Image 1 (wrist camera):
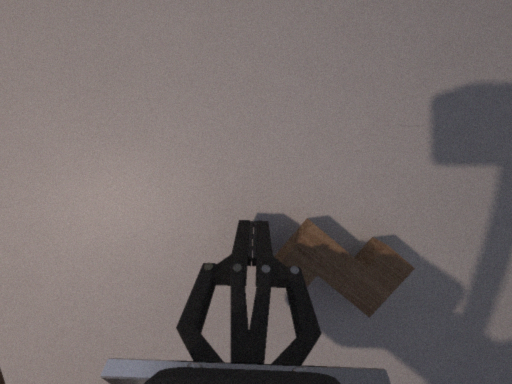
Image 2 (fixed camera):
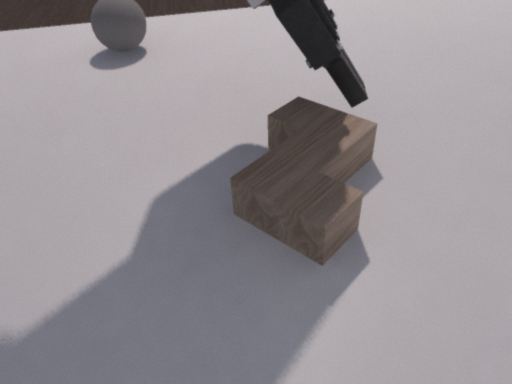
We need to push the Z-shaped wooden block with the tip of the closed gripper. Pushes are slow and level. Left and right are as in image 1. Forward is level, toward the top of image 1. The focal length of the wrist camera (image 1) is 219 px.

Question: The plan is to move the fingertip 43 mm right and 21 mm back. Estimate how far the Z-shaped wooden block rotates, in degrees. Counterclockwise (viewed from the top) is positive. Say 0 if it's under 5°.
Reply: 0

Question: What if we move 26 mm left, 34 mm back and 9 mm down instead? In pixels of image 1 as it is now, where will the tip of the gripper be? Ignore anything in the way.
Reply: (218, 268)

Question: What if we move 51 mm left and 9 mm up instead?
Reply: (172, 228)

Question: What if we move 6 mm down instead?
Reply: (253, 223)

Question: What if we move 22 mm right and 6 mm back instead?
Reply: (285, 233)

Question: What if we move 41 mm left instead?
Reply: (193, 225)
